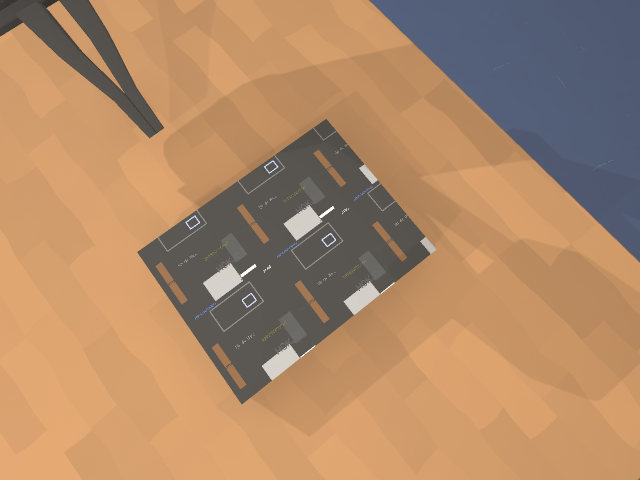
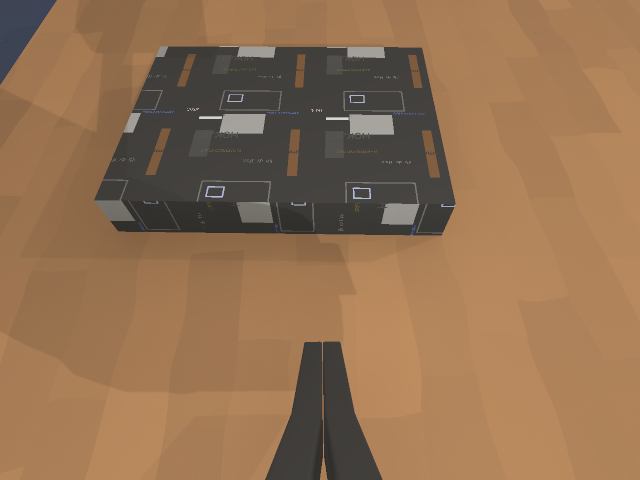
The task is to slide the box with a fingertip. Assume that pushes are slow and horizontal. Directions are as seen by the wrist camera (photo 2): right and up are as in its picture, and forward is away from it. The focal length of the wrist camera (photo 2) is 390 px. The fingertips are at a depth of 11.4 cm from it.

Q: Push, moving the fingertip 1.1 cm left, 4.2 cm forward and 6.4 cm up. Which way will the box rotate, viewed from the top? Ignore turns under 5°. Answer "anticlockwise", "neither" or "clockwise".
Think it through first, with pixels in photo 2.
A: The push goes from [322, 362] to [293, 169].
In photo 2, it goes mostly up.
The center of mass is at [285, 130]. Projected to the push's height, it's at [284, 120].
The push's line passes through the center of mass.
Pushing up, through the center of mass, slides it with almost no turn.
Answer: neither

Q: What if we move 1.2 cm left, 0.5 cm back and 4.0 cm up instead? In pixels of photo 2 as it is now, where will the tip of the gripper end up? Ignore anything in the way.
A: [278, 224]

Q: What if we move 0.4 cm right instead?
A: [334, 362]

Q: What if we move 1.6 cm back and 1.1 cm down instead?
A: [323, 424]

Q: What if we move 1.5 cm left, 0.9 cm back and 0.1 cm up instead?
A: [268, 368]
